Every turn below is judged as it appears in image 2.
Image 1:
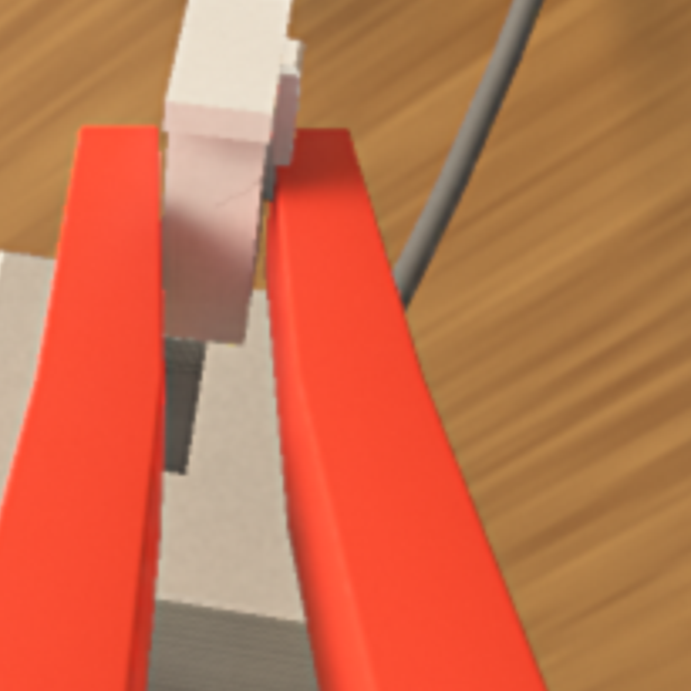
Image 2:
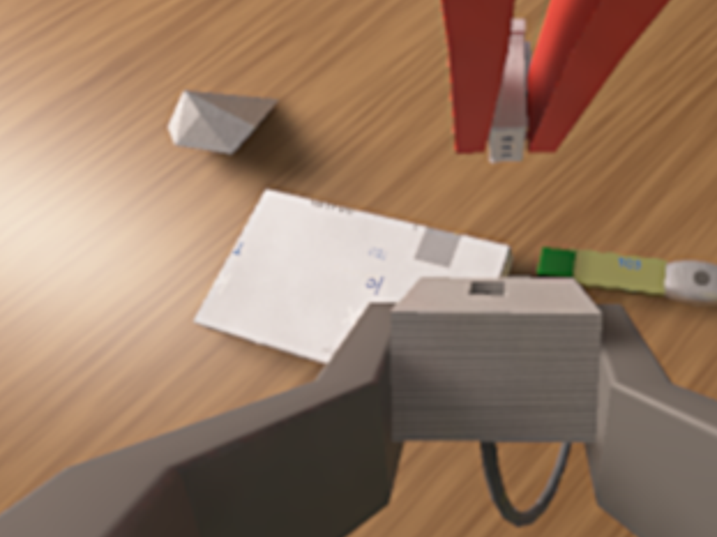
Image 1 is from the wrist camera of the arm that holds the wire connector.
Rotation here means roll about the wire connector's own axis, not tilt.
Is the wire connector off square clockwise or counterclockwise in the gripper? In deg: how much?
7.8 degrees counterclockwise
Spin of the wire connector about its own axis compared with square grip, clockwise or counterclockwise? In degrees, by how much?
7.8 degrees counterclockwise
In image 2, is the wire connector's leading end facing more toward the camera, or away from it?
Toward
